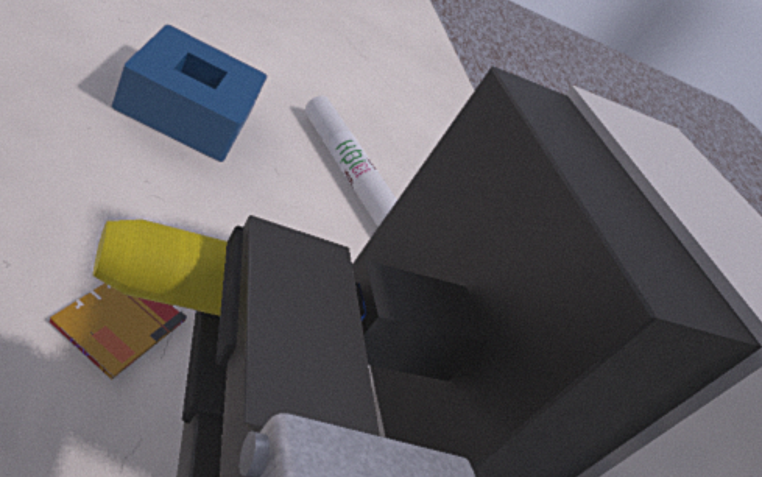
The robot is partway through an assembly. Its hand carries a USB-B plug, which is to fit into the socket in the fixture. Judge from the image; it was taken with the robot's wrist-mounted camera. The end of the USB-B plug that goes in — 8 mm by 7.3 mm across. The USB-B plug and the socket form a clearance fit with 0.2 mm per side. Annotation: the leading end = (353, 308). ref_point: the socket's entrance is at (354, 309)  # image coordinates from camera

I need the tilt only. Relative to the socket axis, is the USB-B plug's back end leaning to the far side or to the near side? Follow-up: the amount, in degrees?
0°
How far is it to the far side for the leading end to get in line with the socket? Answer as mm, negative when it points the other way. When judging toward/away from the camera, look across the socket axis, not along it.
0.1
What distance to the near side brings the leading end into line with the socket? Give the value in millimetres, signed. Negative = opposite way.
-0.1
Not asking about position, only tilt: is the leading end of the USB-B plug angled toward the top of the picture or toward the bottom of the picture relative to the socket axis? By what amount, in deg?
0°
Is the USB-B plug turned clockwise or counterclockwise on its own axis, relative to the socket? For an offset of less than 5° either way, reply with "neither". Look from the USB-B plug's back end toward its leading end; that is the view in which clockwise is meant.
neither
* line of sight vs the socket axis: 63°
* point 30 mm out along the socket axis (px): (215, 277)
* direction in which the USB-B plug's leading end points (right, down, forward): [0.91, 0.25, 0.32]
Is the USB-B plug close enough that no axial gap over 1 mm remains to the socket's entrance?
yes
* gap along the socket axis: 0.2 mm
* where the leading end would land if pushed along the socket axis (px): (354, 309)
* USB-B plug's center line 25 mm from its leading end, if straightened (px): (239, 282)
